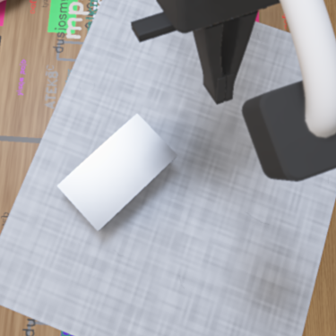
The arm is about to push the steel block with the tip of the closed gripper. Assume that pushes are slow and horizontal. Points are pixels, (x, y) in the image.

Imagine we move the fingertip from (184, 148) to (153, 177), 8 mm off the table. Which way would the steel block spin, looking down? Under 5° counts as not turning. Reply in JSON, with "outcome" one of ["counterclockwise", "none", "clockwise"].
{"outcome": "clockwise"}
